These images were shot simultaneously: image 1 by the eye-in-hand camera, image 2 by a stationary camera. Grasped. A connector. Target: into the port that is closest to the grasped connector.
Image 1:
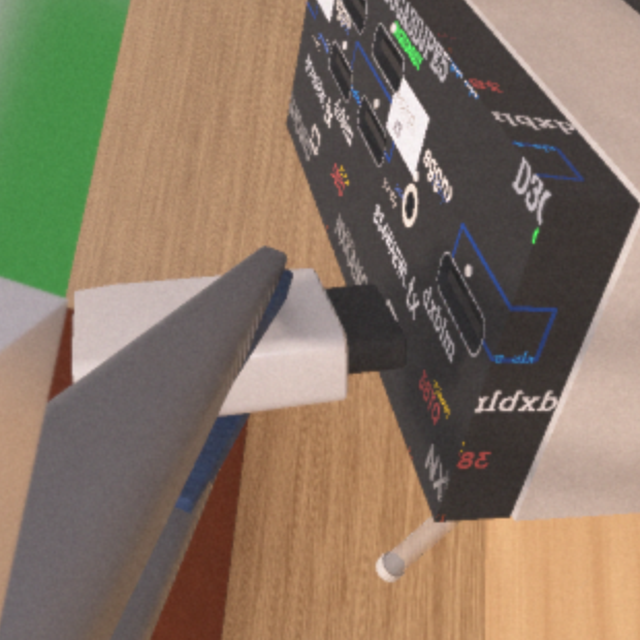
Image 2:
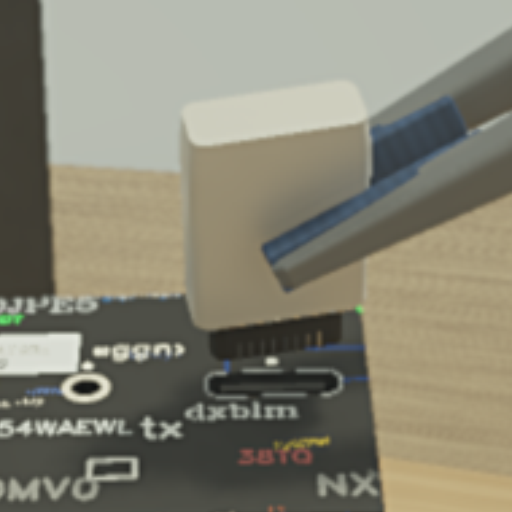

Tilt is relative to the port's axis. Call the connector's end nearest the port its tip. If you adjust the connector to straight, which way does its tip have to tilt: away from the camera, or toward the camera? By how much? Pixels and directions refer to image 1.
Away from the camera, 5.5 degrees
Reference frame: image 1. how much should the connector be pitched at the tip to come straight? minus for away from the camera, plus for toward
-5.5°
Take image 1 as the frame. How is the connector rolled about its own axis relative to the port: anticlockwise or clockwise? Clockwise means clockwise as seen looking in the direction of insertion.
anticlockwise
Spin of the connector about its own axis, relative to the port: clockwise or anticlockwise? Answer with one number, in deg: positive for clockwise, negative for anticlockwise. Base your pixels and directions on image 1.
-10.3
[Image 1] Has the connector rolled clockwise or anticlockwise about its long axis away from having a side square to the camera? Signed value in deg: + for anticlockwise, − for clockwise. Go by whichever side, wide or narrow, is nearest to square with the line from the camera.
-28.1
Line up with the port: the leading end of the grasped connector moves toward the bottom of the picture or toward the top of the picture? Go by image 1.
up
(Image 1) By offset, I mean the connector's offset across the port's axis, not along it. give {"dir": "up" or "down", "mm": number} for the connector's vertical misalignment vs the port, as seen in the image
{"dir": "down", "mm": 4.3}
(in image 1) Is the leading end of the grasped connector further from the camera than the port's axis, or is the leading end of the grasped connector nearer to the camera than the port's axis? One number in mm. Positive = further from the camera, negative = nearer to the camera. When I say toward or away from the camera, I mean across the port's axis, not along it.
2.5
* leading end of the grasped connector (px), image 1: (388, 323)
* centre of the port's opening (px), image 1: (459, 302)
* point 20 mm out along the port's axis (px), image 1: (350, 297)
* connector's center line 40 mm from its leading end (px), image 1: (145, 350)
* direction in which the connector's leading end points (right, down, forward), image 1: [0.94, -0.11, 0.33]
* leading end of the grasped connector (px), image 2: (275, 341)
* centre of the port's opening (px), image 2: (272, 383)
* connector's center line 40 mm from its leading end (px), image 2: (273, 161)
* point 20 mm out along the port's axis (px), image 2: (271, 289)
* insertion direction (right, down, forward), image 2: [0.12, 0.83, 0.54]
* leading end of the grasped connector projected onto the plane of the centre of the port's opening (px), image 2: (276, 398)
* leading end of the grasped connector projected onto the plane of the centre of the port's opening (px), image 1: (453, 325)
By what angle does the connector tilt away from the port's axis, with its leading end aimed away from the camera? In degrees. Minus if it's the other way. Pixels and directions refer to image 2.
9.5
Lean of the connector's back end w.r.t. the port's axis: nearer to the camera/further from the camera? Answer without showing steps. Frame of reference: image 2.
nearer
